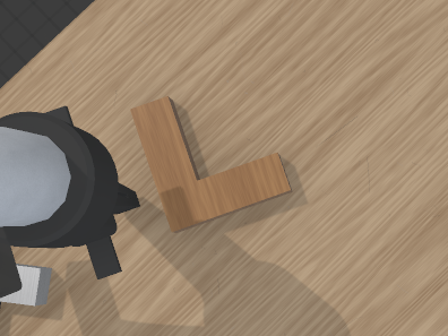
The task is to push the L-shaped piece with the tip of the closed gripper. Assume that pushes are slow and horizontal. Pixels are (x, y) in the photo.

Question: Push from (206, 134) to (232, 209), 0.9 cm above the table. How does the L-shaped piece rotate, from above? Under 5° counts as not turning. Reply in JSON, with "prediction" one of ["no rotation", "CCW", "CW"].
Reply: {"prediction": "CW"}
